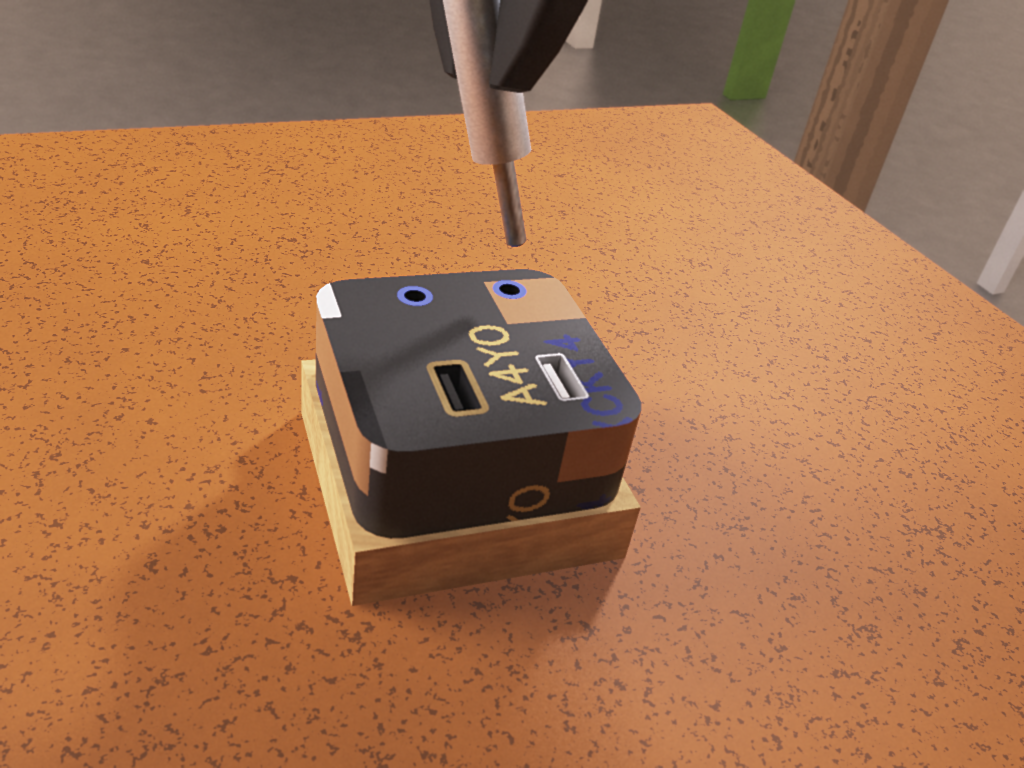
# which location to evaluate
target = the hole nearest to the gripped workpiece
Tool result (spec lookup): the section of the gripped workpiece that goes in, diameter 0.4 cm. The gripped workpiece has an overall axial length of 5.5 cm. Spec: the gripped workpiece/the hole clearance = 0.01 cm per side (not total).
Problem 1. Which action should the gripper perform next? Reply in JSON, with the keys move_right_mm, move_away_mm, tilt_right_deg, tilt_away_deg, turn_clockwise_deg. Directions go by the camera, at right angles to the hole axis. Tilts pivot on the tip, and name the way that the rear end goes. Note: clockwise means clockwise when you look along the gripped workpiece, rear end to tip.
{"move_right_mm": 0.0, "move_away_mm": -0.1, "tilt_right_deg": 17, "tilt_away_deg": -4, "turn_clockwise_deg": 0}
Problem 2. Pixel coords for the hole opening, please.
(509, 289)
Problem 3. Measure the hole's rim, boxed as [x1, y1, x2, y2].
[499, 283, 520, 295]
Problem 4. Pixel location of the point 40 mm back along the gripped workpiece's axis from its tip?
(480, 29)
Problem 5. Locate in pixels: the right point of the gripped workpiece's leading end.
(524, 243)
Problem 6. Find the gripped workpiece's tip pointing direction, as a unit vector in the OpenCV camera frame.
[0.16, 0.84, 0.52]
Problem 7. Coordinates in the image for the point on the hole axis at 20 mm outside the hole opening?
(524, 198)
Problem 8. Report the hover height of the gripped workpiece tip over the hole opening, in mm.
10 mm
